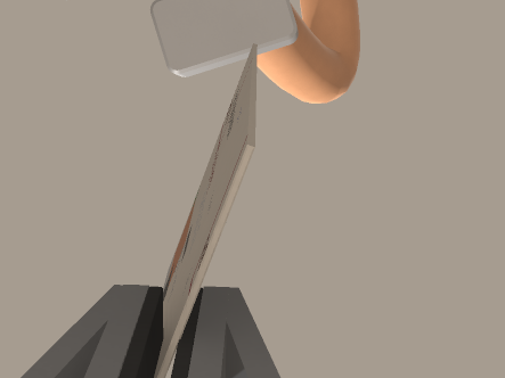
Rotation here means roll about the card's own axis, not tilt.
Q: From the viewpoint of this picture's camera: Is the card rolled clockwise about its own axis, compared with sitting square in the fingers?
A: Yes
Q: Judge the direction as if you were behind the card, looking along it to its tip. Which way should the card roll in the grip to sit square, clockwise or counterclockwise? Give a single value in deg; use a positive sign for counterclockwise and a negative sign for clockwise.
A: 20
